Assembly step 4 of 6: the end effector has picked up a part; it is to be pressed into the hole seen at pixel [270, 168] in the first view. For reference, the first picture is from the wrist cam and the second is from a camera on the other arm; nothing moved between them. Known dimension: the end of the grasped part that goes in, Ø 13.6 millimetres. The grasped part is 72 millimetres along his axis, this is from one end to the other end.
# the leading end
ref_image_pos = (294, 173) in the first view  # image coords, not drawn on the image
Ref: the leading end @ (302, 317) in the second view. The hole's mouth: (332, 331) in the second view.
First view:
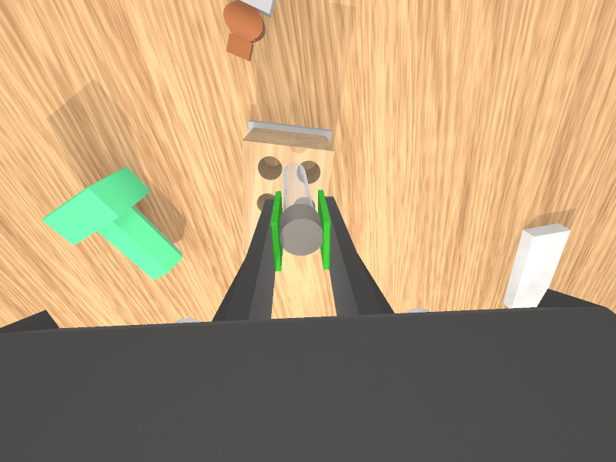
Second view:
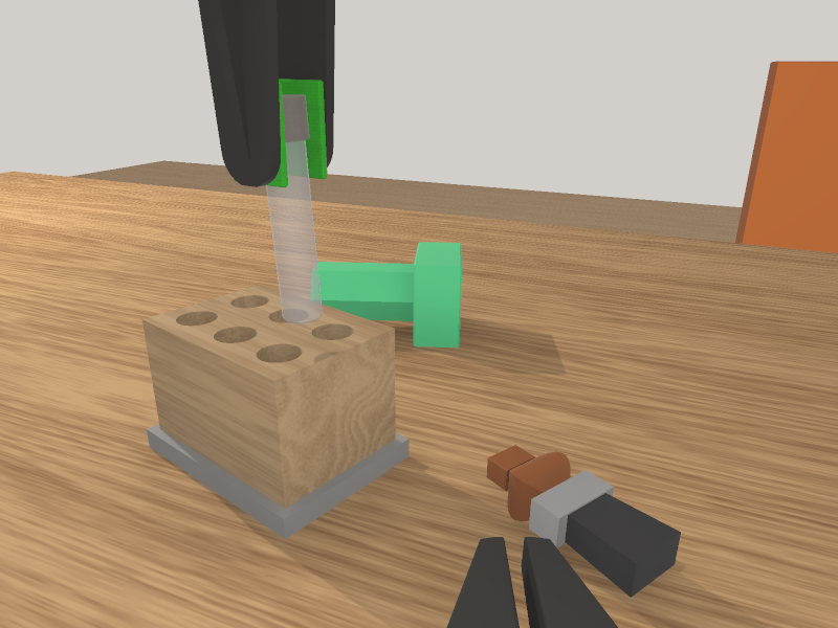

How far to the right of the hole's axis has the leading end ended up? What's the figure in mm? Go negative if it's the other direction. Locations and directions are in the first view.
15.2
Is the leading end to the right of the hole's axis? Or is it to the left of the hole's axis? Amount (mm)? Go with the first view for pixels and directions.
Right, 15.2 mm
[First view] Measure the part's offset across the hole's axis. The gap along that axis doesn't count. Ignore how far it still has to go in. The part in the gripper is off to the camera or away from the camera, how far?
To the camera, 3.2 mm.
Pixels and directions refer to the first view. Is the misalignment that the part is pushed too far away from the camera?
No
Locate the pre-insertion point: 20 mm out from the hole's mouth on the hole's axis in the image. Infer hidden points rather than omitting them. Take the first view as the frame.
(267, 178)
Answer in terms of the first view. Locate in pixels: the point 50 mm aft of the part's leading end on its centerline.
(298, 210)
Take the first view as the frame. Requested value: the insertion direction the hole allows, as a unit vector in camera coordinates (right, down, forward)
[-0.04, -0.51, 0.86]
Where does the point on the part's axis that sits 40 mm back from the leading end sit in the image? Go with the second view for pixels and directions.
(290, 202)
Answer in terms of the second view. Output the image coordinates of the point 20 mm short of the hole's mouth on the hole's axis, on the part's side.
(330, 280)
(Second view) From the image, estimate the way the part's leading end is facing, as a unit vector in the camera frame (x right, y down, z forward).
[0.03, 0.92, 0.39]
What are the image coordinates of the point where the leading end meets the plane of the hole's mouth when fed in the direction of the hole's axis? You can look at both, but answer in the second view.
(304, 346)
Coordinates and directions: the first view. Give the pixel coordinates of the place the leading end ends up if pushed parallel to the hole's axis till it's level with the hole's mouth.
(294, 167)
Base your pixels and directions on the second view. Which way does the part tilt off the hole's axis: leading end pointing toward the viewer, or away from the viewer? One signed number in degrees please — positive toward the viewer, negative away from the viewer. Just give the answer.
-1.1
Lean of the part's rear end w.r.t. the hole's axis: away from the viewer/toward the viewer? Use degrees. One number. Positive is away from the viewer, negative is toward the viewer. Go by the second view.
-1.1
